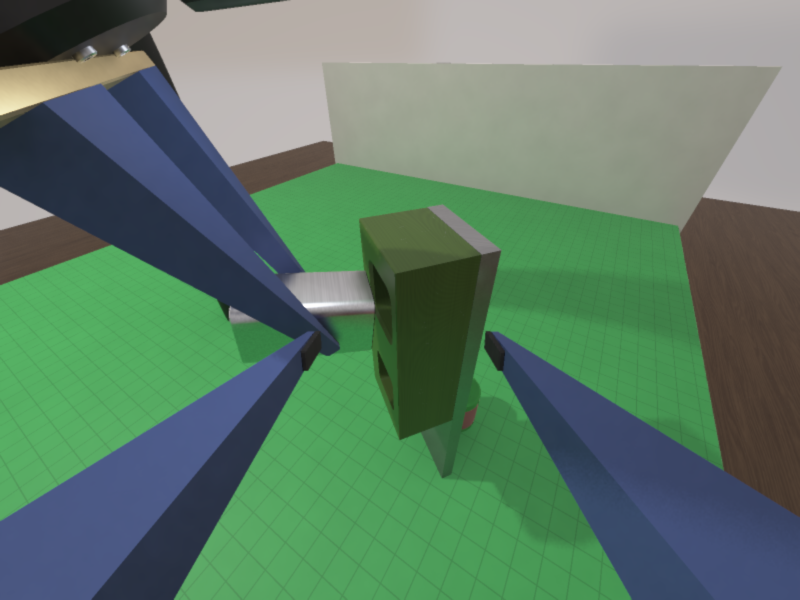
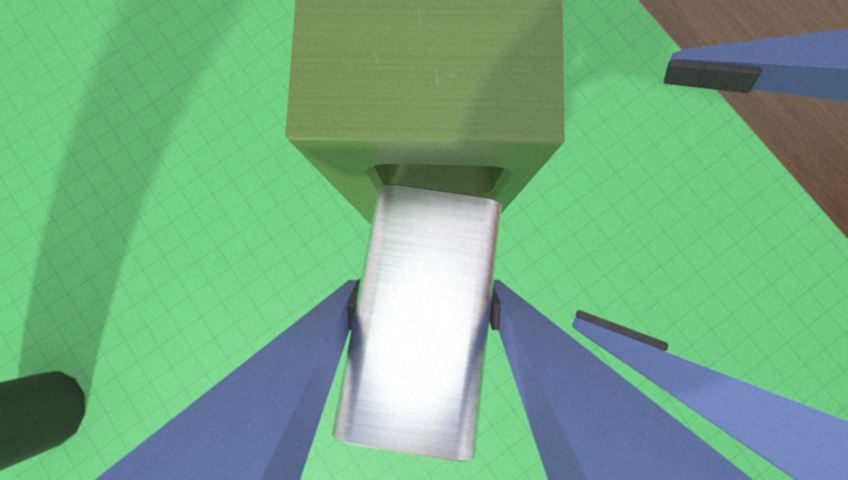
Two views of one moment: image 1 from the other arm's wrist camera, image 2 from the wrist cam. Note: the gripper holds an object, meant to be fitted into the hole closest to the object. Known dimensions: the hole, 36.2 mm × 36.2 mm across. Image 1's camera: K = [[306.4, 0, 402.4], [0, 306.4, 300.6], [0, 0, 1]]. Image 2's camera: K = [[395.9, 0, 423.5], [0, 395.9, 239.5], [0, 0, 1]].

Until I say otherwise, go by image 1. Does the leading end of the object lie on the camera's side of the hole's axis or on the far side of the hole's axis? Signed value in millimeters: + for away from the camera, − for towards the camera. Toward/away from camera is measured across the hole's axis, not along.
2.3
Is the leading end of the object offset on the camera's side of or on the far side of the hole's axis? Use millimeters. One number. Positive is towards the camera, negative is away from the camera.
-2.3
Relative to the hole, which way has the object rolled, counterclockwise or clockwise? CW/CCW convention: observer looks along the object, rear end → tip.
clockwise
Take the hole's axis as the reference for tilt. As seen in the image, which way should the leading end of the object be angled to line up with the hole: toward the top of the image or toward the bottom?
top
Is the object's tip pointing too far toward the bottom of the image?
Yes
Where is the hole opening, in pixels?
(380, 302)
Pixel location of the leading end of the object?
(368, 309)
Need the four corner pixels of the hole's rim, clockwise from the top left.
(368, 259), (389, 295), (391, 346), (373, 307)
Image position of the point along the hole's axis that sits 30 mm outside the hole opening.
(327, 315)
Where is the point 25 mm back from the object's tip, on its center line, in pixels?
(322, 313)
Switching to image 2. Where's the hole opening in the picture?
(438, 185)
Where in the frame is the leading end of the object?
(437, 210)
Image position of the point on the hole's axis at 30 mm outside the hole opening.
(435, 283)
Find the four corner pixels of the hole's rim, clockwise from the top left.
(370, 165), (508, 168), (489, 200), (386, 197)
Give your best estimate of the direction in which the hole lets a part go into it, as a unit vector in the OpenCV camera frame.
[0.03, -0.99, 0.13]
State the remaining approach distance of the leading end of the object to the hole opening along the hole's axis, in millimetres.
7.2 mm
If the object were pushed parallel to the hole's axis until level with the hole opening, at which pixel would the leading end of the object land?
(438, 188)
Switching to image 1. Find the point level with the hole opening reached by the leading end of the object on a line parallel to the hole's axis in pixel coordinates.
(380, 306)
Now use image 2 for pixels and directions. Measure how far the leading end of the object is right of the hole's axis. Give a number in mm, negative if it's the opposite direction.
-0.1
